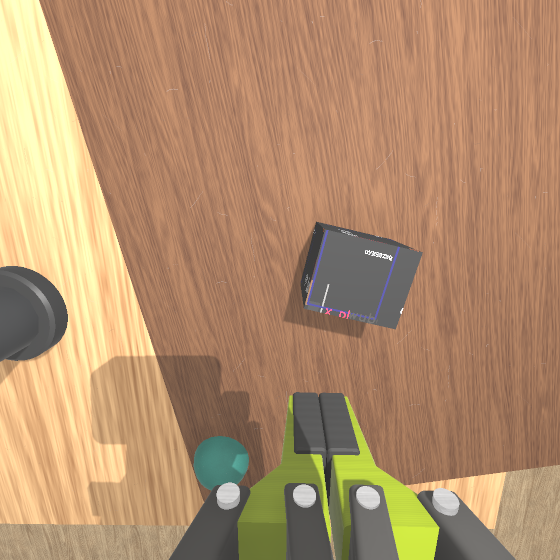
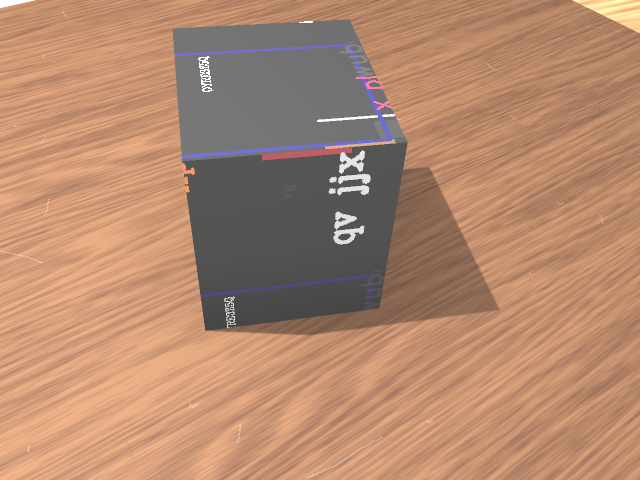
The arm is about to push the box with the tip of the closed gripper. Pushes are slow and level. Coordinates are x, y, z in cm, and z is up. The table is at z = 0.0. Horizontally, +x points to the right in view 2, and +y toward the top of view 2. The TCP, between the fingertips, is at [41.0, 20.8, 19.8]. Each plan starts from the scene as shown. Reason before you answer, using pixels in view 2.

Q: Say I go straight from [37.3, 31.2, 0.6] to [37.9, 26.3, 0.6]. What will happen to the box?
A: Center of mass: [278, 172]
Path: [263, 121] to [272, 197]
Looking along the push, its line passes 0.1 cm right of the center of mass.
That leaves almost no lever to turn it.
Answer: It slides along with almost no turn.

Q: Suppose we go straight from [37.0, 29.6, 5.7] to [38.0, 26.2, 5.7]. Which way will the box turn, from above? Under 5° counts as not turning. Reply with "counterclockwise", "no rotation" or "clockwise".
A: Center of mass: [278, 172]
Path: [251, 28] to [274, 79]
Looking along the push, its line passes 0.3 cm left of the center of mass.
That leaves almost no lever to turn it.
Answer: no rotation
